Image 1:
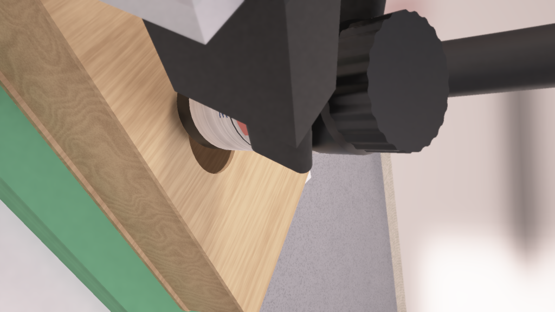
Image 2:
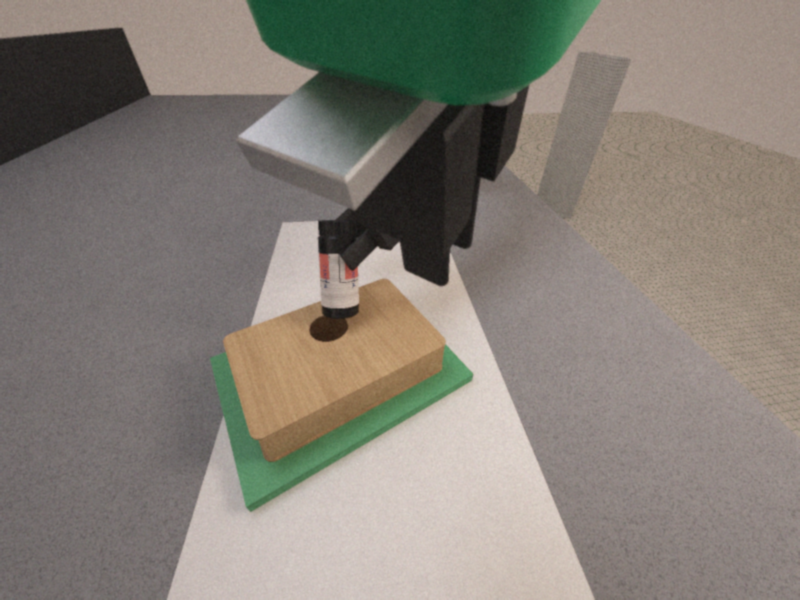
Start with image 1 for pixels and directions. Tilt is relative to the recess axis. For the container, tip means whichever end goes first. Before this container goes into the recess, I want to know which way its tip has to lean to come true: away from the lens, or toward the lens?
Toward the lens
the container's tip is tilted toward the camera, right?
no
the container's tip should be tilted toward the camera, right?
yes
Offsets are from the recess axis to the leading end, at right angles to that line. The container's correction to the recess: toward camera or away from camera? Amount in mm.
Away from camera, 10.1 mm.
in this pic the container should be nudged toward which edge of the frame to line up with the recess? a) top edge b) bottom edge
b
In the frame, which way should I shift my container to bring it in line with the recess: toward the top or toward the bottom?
bottom
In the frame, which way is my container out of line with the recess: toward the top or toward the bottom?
top
